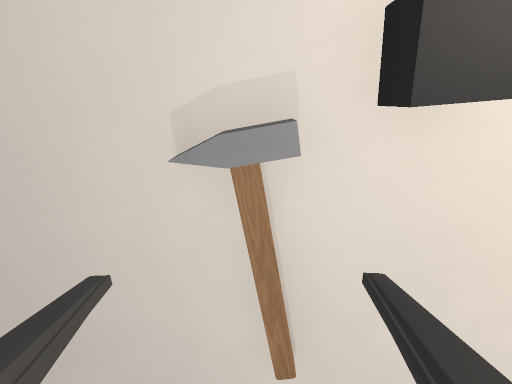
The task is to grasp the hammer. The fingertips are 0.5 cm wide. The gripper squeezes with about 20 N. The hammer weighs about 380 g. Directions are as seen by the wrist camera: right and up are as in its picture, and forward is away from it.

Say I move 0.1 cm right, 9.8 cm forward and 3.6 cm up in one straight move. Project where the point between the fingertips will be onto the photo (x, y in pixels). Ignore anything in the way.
(247, 190)

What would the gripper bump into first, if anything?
Nothing
